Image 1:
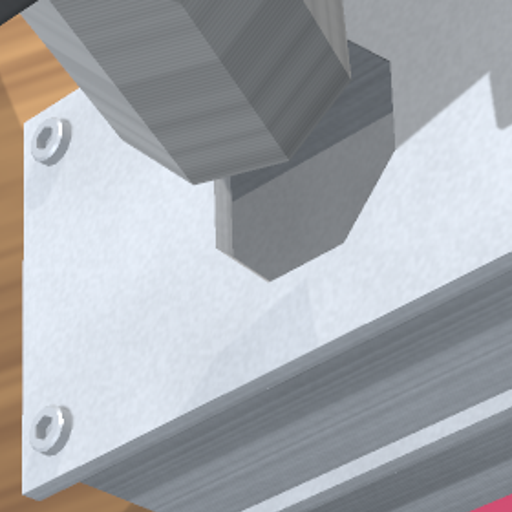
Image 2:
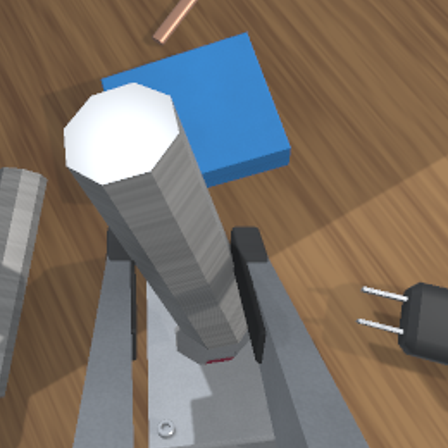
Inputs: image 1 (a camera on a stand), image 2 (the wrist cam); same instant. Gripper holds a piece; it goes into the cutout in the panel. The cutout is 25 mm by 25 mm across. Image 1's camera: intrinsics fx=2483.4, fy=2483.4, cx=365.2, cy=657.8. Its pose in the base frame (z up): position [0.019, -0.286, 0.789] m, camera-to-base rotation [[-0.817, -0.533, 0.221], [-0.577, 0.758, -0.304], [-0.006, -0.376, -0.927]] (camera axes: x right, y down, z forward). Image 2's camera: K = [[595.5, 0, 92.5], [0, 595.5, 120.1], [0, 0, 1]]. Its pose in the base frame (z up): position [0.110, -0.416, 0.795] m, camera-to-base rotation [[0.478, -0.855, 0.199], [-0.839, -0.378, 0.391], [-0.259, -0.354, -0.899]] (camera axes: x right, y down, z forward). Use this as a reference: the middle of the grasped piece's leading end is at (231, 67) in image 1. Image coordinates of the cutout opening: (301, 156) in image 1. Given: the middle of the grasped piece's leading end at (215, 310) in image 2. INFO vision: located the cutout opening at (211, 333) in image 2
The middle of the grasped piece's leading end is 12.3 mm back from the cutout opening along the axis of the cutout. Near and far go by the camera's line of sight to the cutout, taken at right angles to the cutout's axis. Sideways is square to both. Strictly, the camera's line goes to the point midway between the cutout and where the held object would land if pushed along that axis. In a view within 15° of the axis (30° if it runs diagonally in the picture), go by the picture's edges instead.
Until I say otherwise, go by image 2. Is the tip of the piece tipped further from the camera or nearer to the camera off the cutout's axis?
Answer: further

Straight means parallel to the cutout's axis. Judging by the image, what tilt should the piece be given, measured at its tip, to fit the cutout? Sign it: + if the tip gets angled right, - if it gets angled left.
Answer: -6°

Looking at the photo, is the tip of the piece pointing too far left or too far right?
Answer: It's pointing too far right.

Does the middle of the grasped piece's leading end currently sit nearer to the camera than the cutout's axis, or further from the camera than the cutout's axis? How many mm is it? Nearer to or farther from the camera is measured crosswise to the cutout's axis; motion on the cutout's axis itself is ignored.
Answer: 3 mm nearer

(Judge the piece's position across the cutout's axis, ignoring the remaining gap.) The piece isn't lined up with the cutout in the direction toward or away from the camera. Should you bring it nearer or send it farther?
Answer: Farther

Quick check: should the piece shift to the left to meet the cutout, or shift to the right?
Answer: It should shift to the left.

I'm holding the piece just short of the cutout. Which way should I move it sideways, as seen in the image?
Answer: Left.
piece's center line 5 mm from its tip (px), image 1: (213, 40)
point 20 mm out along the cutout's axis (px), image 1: (157, 75)
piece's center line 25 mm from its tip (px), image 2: (198, 280)
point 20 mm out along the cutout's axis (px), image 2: (199, 289)
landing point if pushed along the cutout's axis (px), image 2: (222, 337)
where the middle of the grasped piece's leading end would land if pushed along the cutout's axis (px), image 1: (317, 117)
